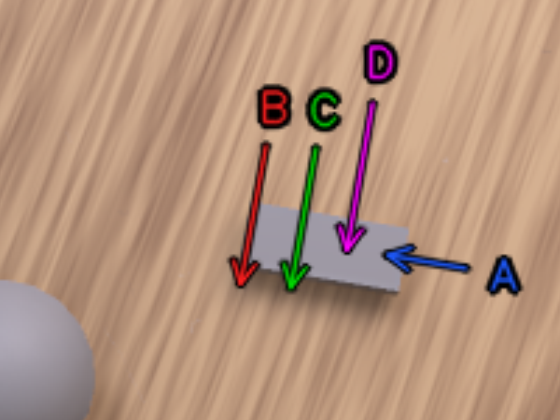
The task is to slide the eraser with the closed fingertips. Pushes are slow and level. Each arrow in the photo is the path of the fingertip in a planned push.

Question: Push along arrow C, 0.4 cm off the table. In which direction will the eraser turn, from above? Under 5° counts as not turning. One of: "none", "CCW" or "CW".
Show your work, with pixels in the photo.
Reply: The push goes from (316, 147) to (291, 287).
In the photo, it goes mostly down.
The center of mass is at (325, 248).
The push's line passes left of the center of mass.
Pushing down, left of the center of mass, turns it counterclockwise.
Answer: CCW
